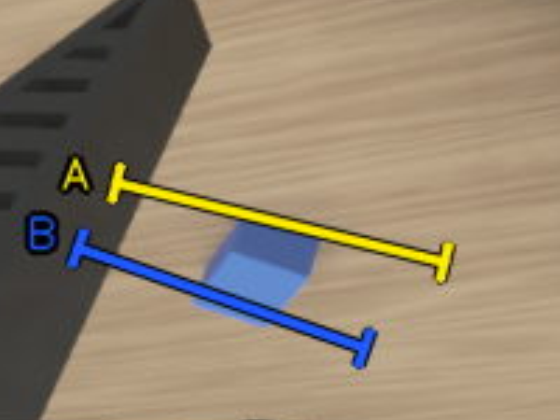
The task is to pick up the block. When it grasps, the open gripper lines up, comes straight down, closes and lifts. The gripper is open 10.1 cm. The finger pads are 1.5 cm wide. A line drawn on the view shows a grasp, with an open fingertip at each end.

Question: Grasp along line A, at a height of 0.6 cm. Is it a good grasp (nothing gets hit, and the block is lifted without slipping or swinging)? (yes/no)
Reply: no
